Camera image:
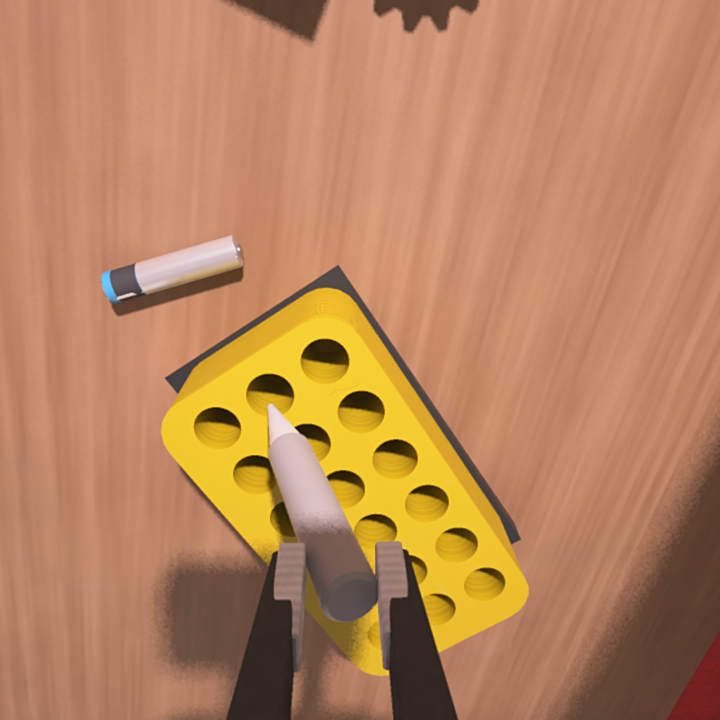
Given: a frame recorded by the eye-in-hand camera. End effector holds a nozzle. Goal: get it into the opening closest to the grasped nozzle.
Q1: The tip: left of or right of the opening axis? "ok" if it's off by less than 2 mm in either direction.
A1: ok
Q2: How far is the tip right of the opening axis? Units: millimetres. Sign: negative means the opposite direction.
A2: 1
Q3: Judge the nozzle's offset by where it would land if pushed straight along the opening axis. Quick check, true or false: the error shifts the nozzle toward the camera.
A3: False
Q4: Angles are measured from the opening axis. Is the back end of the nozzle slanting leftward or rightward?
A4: It slants rightward.
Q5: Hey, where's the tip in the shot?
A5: (270, 406)
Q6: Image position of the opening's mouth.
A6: (270, 395)
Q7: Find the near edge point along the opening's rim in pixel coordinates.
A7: (275, 374)
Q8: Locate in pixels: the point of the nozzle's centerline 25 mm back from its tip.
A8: (286, 445)
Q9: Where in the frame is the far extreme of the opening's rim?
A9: (265, 416)
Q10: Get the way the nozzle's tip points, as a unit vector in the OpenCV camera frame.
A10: [-0.30, -0.35, 0.89]
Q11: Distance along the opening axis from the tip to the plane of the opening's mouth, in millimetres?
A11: 0 mm
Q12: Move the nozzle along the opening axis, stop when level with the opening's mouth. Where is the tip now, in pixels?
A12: (271, 406)
